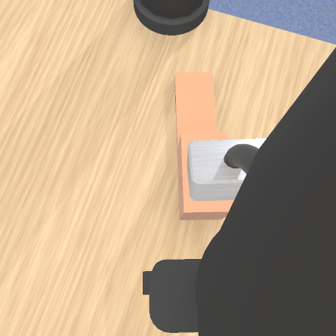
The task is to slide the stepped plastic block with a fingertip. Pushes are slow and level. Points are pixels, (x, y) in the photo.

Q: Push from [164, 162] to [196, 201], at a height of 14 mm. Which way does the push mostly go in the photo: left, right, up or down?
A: down

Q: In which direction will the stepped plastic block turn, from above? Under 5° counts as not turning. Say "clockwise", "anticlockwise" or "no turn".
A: anticlockwise
